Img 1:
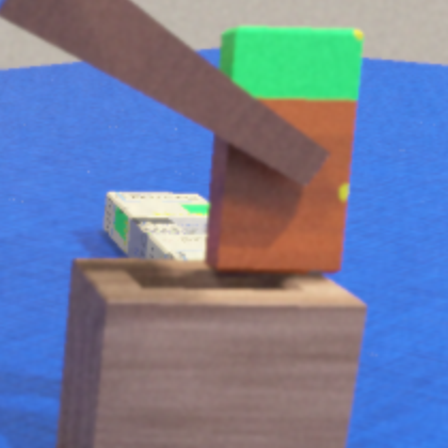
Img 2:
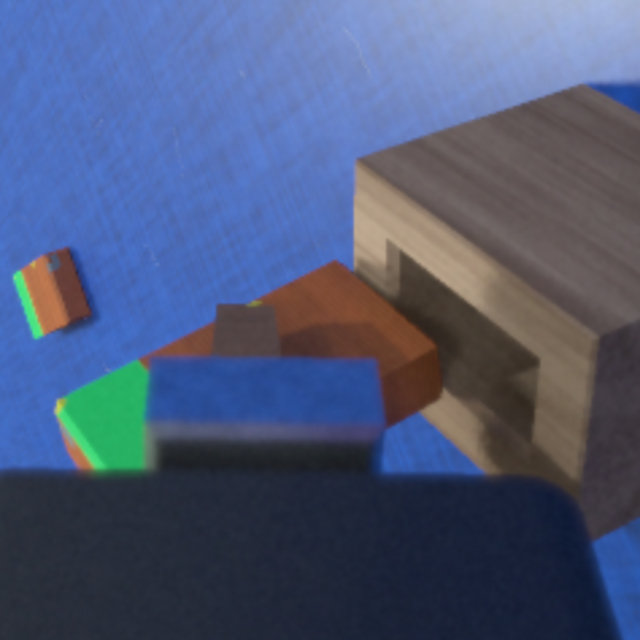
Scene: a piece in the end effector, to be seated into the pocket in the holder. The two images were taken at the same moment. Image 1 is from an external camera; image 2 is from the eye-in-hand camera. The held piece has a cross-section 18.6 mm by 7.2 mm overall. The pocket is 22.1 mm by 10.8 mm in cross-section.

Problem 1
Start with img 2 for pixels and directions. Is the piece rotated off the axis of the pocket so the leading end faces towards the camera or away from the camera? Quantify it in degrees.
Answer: 6 degrees towards

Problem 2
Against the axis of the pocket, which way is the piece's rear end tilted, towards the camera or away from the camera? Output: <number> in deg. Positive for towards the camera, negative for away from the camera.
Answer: -6

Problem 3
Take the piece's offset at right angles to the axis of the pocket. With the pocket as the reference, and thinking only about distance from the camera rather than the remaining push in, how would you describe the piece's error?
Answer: Further from the camera than the target

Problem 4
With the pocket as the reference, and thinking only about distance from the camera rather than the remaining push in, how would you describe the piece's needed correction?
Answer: Closer to the camera

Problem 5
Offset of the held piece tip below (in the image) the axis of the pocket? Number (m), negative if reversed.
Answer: -0.0046

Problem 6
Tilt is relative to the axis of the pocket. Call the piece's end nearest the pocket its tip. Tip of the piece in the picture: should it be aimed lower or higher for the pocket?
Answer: lower

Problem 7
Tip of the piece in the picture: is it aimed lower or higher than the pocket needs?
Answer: higher

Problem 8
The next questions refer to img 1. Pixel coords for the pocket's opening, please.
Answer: [211, 279]

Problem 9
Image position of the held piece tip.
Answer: [270, 271]

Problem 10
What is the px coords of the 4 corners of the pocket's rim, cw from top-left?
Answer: [129, 269], [273, 271], [297, 289], [147, 287]

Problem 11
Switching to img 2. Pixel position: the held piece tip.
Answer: [392, 323]

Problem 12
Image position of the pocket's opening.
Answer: [455, 346]

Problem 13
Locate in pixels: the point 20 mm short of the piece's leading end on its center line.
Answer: [233, 408]

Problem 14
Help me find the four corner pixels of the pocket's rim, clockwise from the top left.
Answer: [392, 250], [531, 361], [523, 449], [389, 333]

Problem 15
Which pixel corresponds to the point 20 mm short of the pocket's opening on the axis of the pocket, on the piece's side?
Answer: [288, 416]

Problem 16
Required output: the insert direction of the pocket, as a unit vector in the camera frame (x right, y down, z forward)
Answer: [0.86, -0.27, 0.44]

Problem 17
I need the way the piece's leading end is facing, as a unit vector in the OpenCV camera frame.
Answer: [0.85, -0.39, 0.36]

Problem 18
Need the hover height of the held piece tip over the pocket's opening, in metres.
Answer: 0.0006

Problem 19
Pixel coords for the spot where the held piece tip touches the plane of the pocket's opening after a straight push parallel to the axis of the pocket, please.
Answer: [396, 321]

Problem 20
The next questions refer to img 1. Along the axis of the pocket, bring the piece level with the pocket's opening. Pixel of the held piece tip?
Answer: [270, 275]

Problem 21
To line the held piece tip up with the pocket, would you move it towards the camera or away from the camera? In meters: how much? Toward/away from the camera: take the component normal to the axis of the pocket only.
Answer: 0.0061 m towards

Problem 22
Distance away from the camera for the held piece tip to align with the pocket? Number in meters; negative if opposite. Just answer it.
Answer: -0.0061
